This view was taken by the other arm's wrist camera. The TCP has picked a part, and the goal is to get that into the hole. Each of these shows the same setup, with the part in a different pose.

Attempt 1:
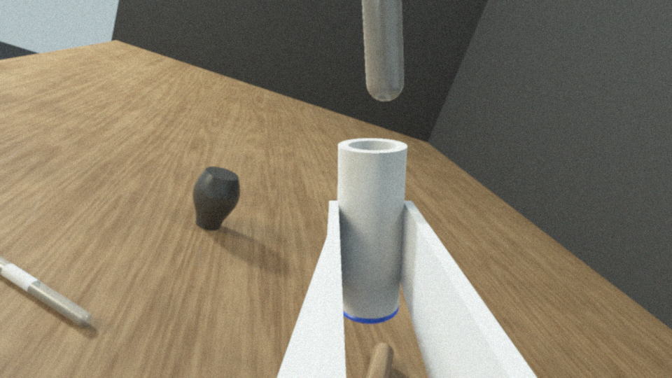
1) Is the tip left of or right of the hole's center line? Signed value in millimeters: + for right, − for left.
3
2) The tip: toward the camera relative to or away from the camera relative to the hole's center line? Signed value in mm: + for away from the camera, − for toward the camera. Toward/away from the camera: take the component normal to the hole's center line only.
-1
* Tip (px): (385, 100)
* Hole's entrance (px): (372, 145)
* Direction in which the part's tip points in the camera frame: [0.07, 0.96, 0.26]

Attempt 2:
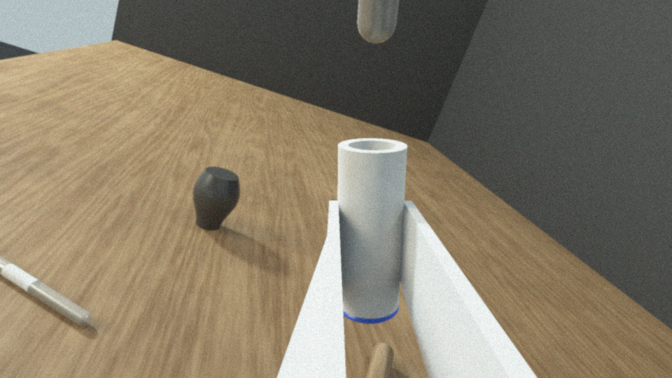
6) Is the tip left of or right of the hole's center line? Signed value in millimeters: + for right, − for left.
0
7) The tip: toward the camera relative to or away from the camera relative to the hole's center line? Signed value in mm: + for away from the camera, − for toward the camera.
1
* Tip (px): (375, 42)
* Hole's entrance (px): (372, 145)
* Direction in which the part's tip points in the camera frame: [-0.04, 0.82, 0.57]

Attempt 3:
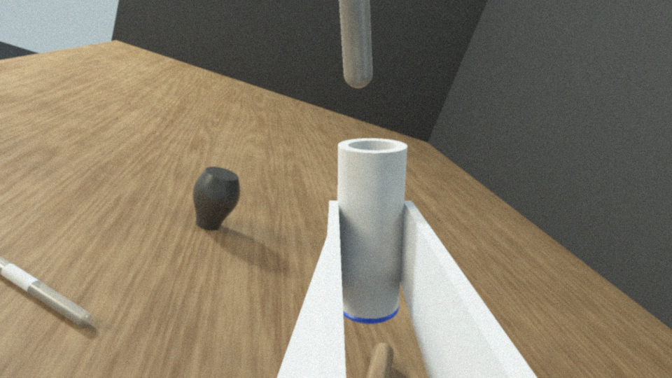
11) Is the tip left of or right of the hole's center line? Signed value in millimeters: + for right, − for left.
-4
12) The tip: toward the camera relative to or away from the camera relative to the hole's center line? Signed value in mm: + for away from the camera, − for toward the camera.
32
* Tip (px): (358, 87)
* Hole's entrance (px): (372, 145)
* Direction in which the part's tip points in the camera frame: [0.07, 0.93, 0.37]

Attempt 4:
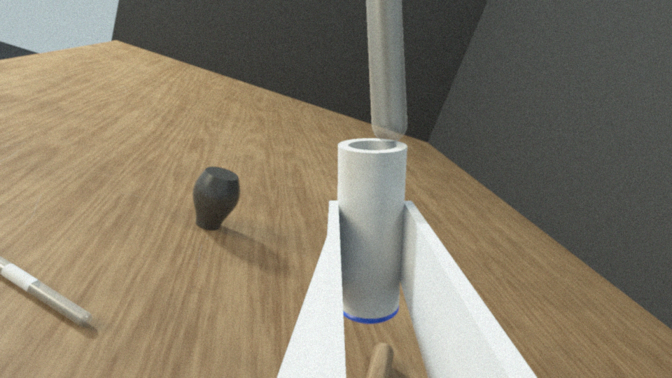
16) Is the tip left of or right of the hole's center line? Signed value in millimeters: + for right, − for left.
4
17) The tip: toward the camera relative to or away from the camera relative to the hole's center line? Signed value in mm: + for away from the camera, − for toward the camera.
2
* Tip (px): (390, 141)
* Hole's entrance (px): (372, 145)
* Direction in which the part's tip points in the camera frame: [0.04, 1.00, -0.03]

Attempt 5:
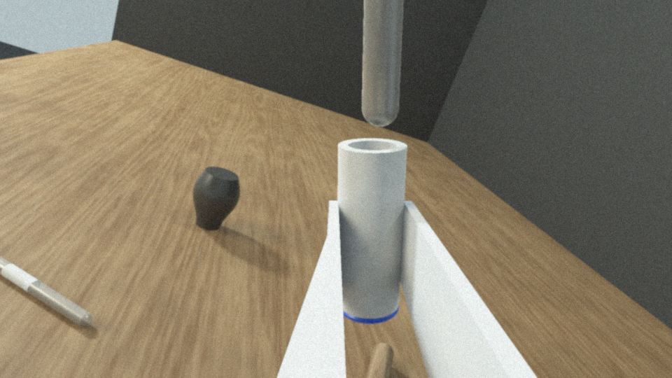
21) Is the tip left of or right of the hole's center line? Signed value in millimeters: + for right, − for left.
2
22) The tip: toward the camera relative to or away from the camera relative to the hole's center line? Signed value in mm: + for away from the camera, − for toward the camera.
0
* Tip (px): (379, 125)
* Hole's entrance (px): (372, 145)
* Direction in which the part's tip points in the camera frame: [0.00, 0.95, 0.31]

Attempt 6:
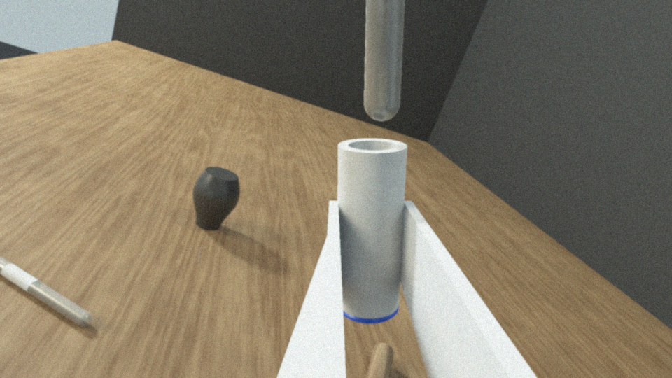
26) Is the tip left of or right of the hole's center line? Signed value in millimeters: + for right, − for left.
2
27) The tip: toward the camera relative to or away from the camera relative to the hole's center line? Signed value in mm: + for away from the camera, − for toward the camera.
3
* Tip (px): (381, 120)
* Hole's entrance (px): (372, 145)
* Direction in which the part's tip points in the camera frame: [0.00, 0.95, 0.31]

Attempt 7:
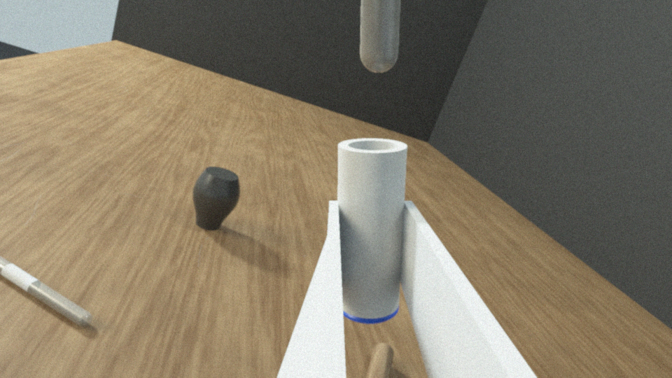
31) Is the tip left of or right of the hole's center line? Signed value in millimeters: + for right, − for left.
1
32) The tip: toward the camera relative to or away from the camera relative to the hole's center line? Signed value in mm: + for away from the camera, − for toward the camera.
0
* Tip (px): (378, 72)
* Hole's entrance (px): (372, 145)
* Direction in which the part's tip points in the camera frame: [0.00, 0.95, 0.31]

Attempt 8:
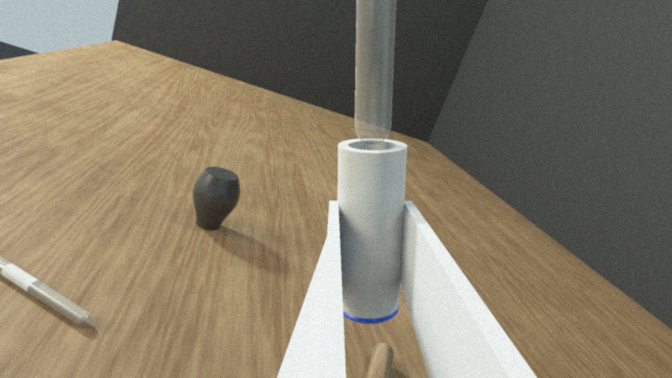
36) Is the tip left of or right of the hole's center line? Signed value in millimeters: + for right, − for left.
0
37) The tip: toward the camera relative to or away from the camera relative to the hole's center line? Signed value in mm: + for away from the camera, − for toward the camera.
0
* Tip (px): (372, 143)
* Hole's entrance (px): (372, 145)
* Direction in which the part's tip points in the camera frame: [0.00, 0.95, 0.31]
